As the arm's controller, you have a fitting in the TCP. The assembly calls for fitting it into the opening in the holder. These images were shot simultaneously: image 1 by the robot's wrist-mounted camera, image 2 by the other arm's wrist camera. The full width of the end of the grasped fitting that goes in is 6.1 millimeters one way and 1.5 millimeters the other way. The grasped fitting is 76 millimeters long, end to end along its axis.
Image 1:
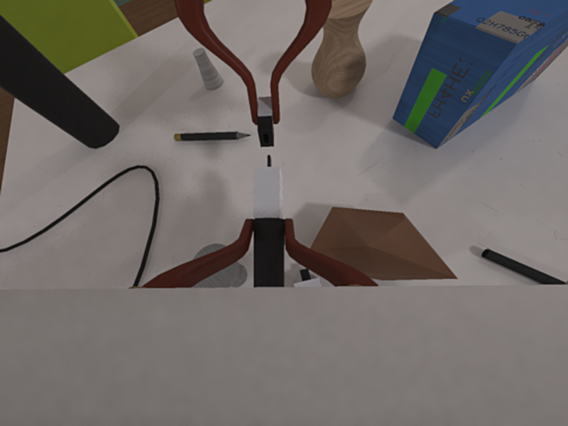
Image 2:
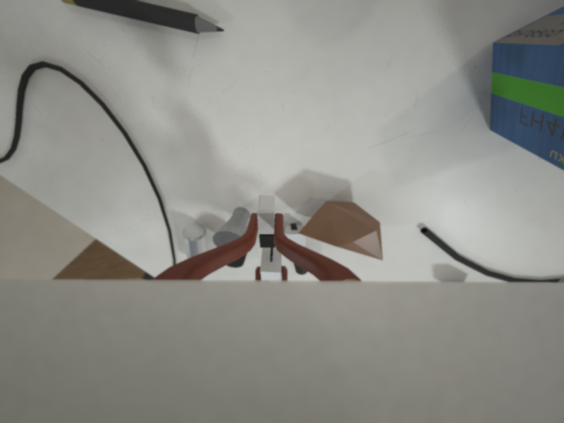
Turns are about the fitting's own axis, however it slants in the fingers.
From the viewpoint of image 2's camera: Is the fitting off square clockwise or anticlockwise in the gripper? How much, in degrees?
4 deg clockwise
